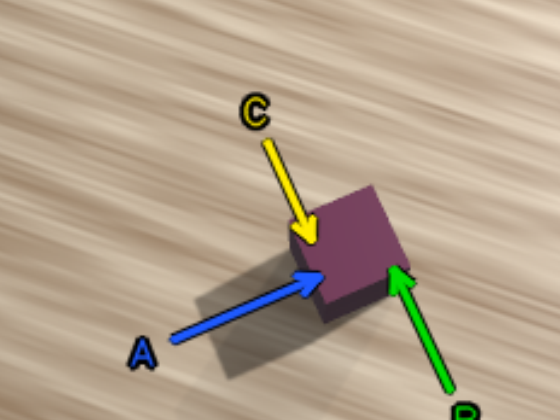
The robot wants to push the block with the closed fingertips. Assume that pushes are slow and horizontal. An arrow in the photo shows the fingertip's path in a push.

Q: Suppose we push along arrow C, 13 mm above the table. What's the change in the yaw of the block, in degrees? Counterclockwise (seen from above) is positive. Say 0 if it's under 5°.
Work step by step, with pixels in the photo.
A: The push goes from [267, 142] to [311, 239].
In the photo, it goes mostly down.
The center of mass is at [346, 256].
The push's line passes left of the center of mass.
Pushing down, left of the center of mass, turns it counterclockwise.
Answer: 23
